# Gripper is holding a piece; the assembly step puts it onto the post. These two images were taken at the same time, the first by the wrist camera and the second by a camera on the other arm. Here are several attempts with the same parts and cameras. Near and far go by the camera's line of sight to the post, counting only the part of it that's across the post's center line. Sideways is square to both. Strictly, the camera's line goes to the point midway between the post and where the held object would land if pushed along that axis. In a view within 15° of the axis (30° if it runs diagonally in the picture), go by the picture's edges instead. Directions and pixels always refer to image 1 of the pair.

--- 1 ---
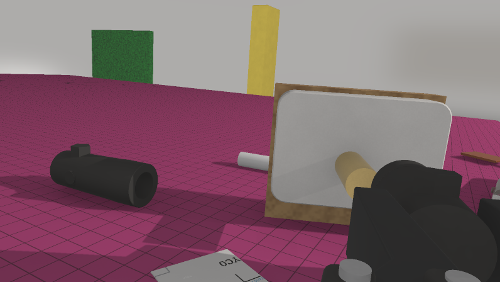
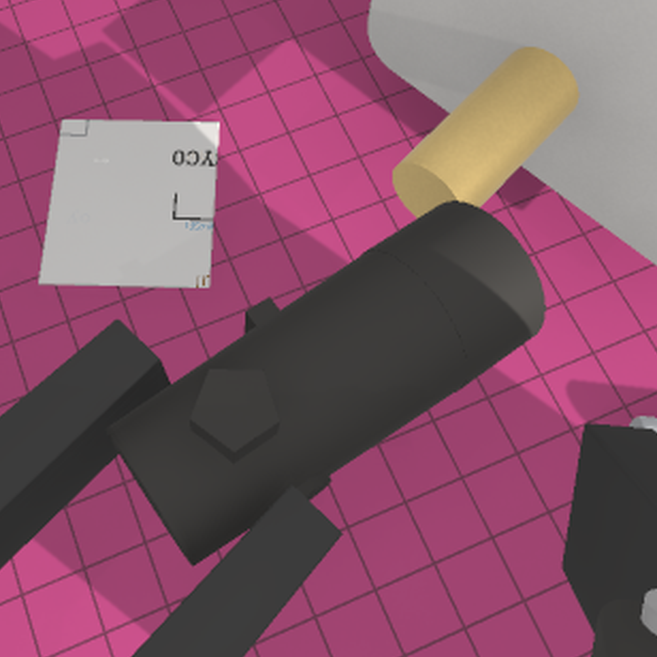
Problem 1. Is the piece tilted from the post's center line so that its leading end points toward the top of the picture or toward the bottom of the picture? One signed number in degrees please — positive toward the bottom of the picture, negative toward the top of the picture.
+5.6
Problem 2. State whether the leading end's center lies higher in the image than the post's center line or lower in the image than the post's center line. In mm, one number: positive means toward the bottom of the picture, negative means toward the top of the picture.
+0.8
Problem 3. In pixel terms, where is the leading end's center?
[404, 191]

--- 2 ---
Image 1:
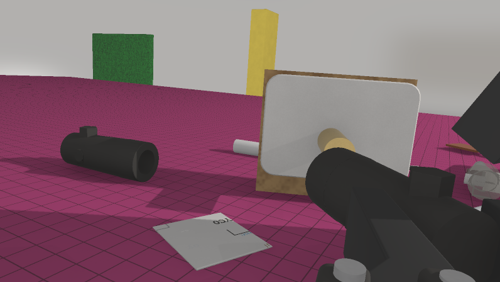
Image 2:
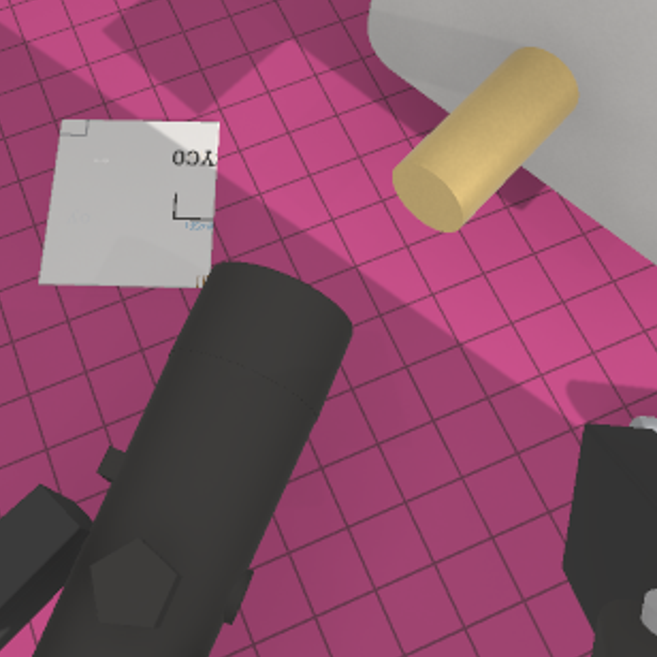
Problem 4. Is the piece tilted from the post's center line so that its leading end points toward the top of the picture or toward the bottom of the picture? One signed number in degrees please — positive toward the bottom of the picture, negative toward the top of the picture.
-1.0
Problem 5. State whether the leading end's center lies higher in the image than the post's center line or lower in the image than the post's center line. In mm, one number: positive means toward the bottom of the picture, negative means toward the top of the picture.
+4.6
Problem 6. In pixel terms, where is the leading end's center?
[334, 178]

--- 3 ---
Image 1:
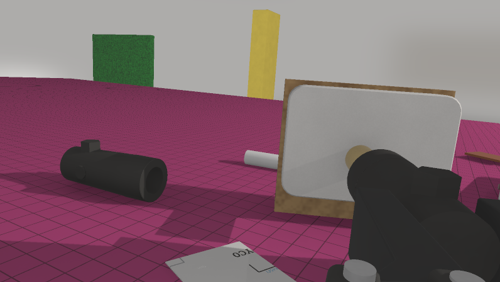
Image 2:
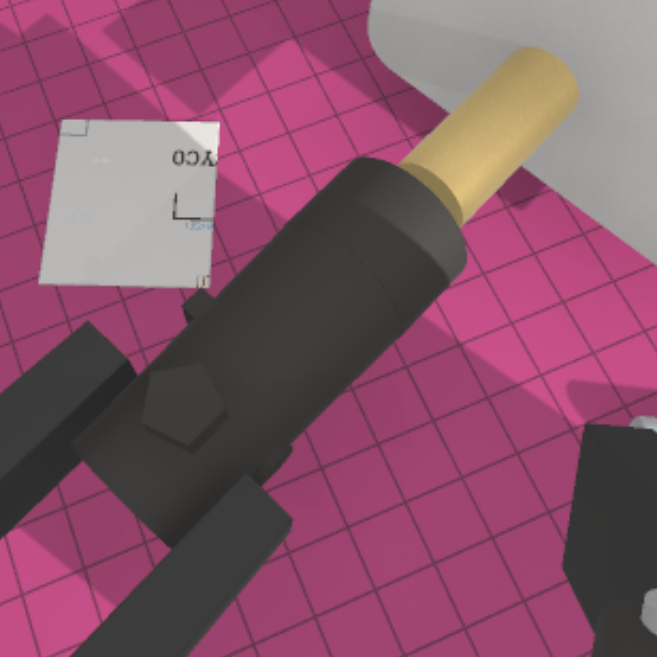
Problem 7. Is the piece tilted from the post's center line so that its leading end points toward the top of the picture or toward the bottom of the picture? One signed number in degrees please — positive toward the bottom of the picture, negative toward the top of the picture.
0.0
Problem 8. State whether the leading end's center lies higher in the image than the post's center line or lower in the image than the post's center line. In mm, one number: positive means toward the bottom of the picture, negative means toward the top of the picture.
-0.2
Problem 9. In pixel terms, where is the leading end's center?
[379, 179]

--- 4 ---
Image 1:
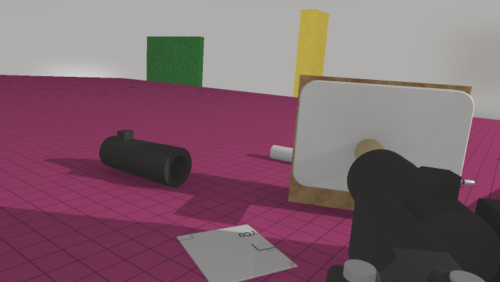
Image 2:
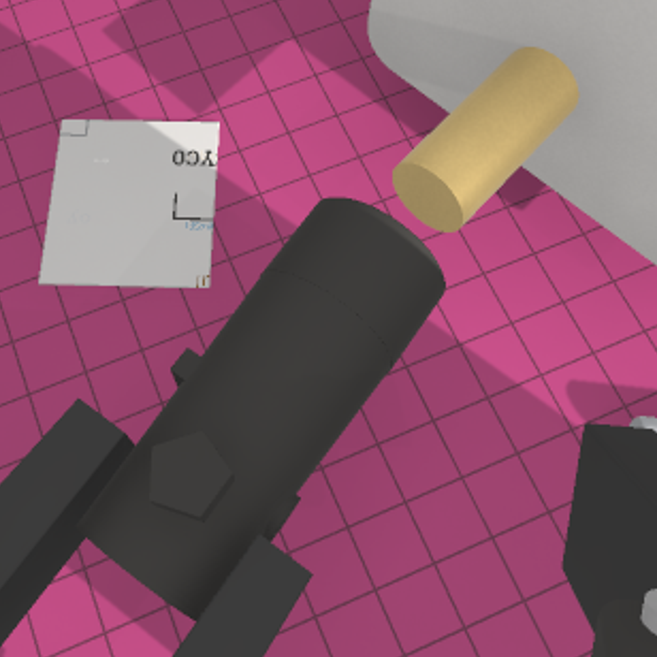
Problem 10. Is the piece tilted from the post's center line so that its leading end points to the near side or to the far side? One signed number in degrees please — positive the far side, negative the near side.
-3.6
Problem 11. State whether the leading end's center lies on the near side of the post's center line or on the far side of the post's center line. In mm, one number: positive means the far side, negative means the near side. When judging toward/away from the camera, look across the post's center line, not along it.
+2.0
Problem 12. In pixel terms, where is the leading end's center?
[379, 179]

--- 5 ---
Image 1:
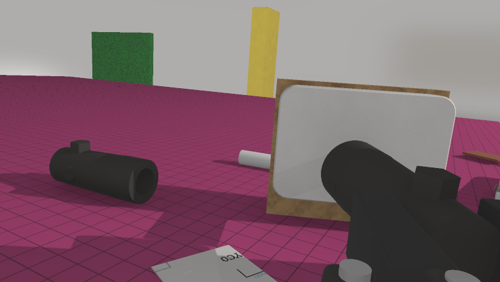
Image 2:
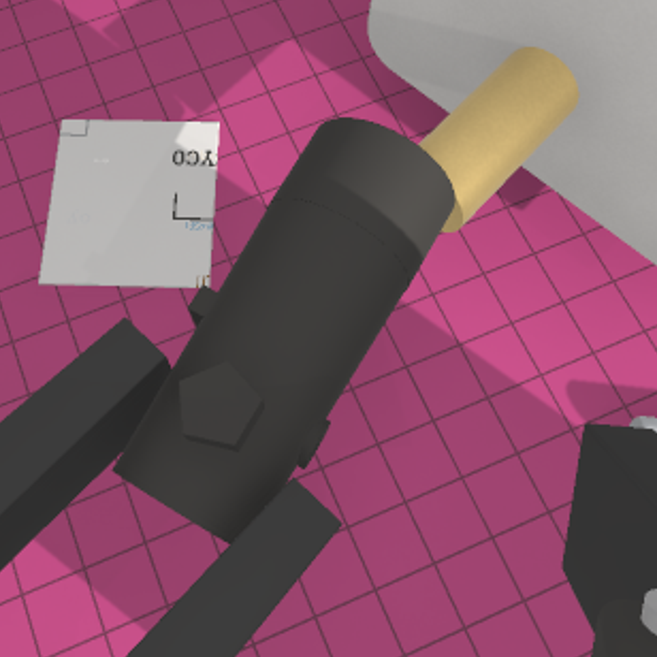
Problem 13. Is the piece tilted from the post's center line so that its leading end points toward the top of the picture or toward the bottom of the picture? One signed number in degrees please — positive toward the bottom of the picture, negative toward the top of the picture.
-4.1
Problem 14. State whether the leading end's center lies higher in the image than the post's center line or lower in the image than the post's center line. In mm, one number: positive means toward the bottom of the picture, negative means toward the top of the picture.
-4.5
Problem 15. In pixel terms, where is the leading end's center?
[351, 170]

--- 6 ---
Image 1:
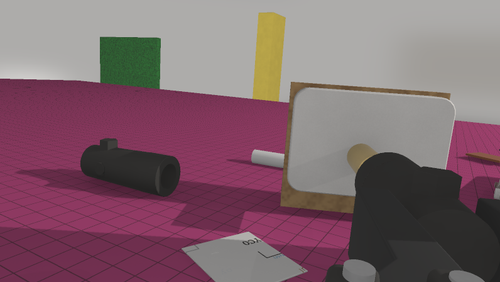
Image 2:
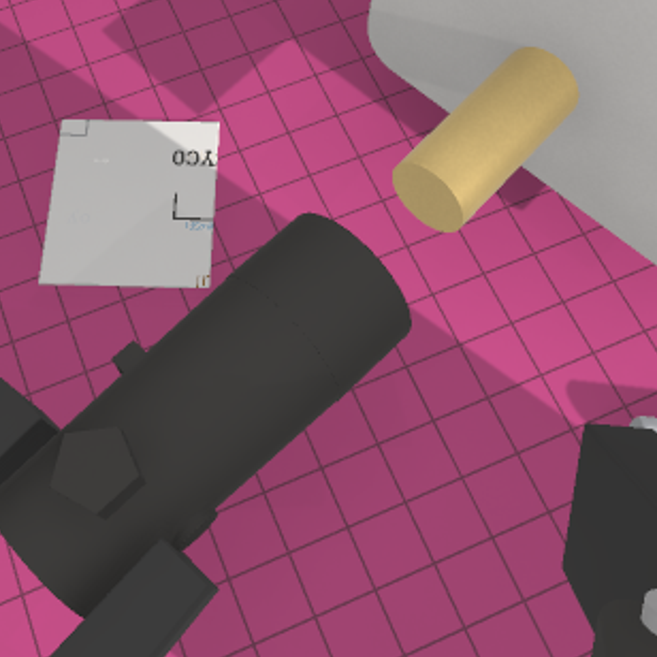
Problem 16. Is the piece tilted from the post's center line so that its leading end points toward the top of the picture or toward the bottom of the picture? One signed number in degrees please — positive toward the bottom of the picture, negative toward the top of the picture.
+1.1
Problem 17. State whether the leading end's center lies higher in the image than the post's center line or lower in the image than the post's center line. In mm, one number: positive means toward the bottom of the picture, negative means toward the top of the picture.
-0.5
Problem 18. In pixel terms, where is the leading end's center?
[387, 183]
